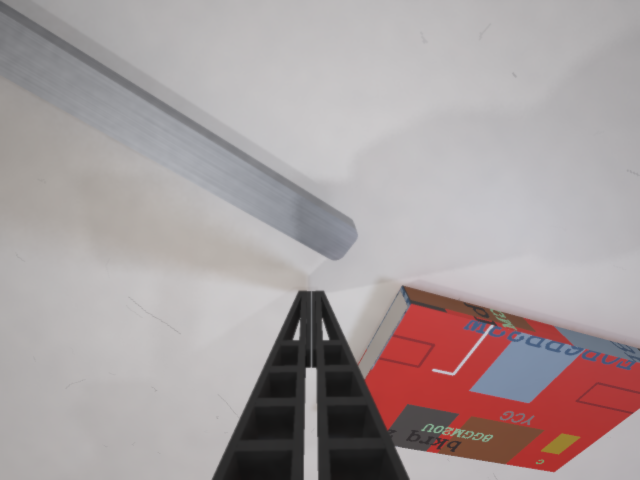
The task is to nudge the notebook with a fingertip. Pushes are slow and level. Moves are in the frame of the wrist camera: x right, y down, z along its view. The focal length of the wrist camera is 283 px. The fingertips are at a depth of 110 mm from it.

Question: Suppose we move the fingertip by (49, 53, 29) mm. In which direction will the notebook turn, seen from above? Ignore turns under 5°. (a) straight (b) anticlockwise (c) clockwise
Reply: b

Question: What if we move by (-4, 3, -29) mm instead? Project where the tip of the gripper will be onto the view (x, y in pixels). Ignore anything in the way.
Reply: (295, 329)

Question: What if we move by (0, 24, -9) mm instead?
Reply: (310, 372)
